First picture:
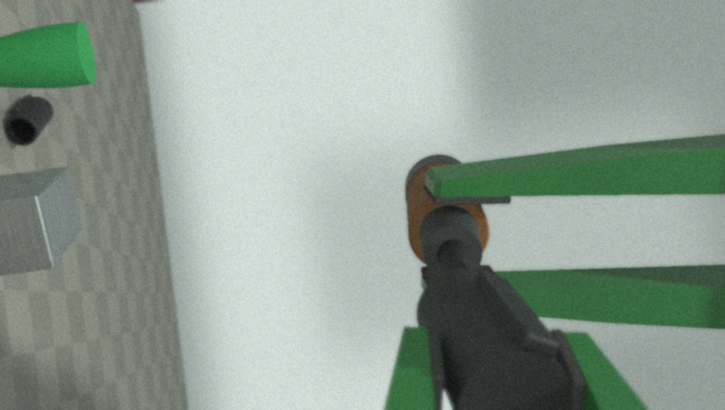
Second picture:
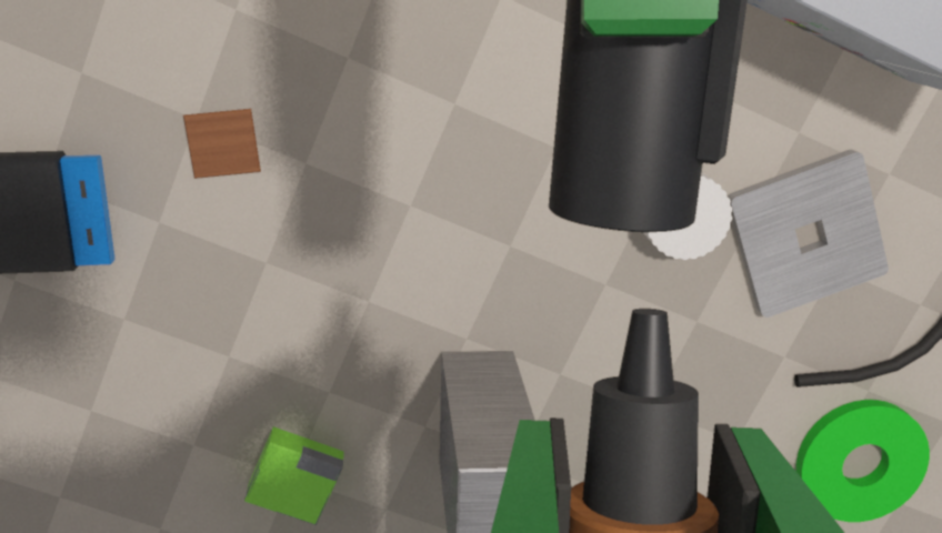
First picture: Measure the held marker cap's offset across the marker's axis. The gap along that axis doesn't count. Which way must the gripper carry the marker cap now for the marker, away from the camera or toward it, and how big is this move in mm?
Toward the camera, 4.1 mm.
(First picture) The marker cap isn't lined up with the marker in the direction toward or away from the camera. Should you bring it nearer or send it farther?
Nearer
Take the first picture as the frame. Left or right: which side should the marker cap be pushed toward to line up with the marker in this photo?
right
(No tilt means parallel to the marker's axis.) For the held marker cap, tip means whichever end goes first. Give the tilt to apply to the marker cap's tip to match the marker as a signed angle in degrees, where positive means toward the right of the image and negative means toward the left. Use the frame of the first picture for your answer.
+8°
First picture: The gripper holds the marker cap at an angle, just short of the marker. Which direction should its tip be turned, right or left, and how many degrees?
Right, 8 degrees
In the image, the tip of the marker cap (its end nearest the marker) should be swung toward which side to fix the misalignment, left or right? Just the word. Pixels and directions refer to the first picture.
right
